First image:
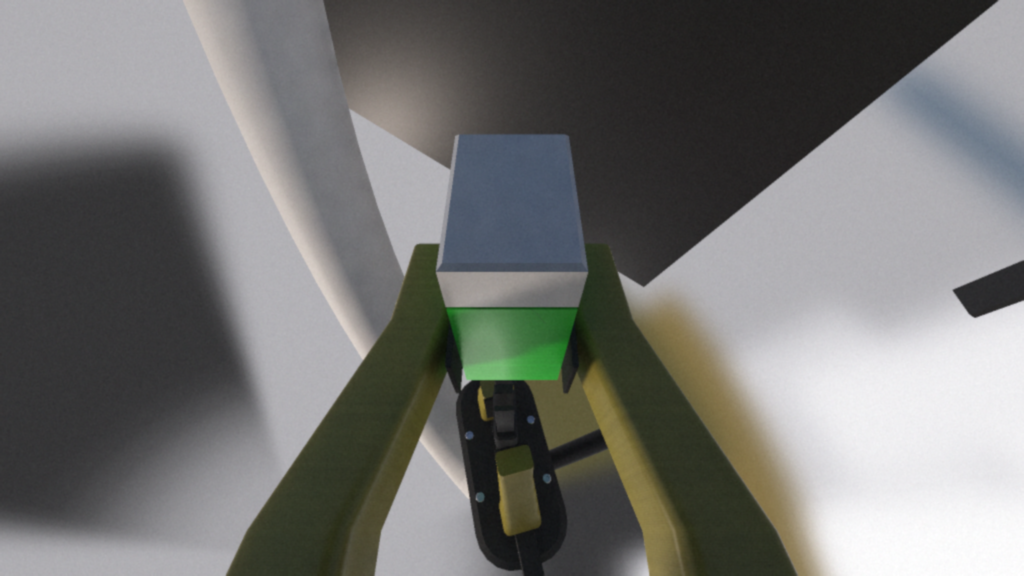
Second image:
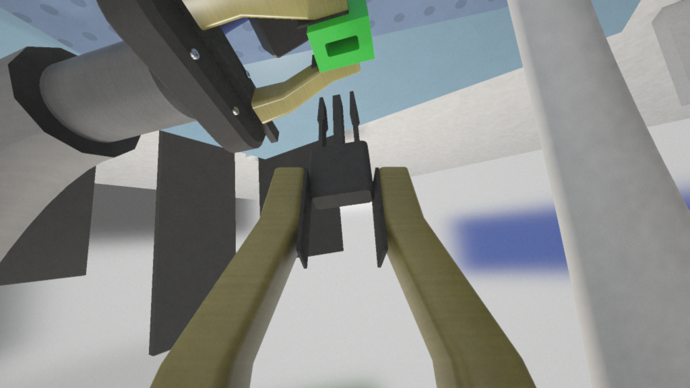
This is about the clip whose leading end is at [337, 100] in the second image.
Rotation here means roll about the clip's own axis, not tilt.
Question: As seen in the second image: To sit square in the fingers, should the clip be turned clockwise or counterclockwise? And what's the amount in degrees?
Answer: 11 deg clockwise
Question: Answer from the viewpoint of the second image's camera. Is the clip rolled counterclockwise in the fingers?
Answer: Yes
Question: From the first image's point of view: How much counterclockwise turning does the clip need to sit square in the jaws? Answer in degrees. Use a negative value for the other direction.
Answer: 11
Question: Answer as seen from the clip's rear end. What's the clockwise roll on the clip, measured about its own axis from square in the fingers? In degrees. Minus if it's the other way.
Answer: -11
